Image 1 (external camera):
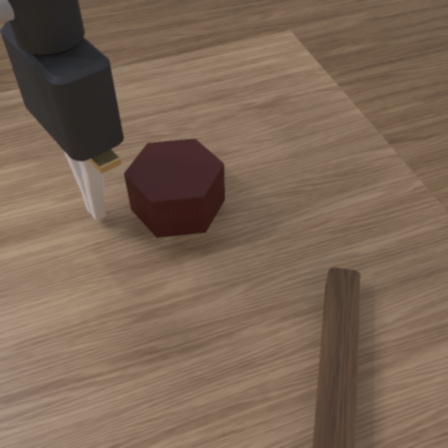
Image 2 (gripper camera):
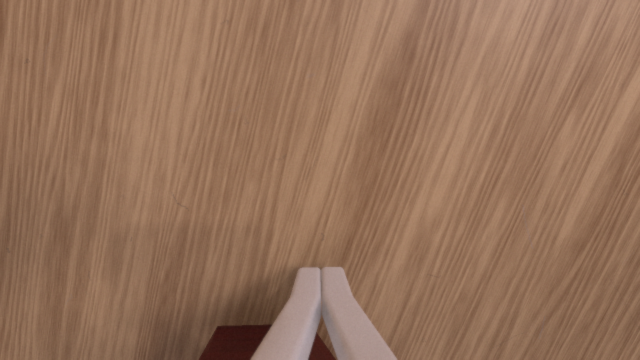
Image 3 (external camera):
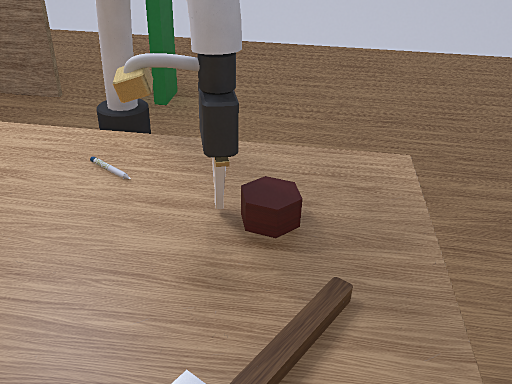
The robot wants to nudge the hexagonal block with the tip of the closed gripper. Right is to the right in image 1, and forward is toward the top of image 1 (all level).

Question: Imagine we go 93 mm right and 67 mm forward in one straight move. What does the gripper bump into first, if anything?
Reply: The hexagonal block
